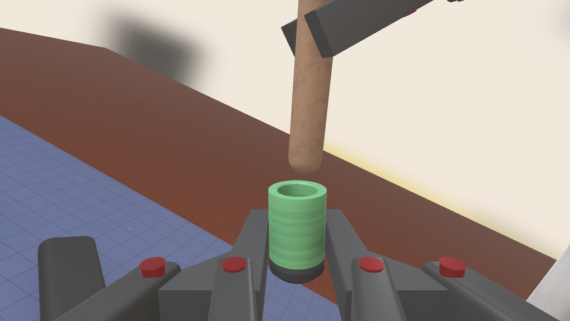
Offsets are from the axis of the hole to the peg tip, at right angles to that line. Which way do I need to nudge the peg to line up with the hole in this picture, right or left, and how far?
Left, 2 mm
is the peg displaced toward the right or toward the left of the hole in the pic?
toward the right
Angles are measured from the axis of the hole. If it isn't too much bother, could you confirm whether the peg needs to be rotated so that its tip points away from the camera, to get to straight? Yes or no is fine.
No
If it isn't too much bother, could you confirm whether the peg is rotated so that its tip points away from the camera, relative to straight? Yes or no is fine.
Yes
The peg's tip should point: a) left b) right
b
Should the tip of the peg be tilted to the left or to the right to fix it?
The tip should be tilted to the right.
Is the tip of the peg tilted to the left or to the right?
The tip is tilted to the left.
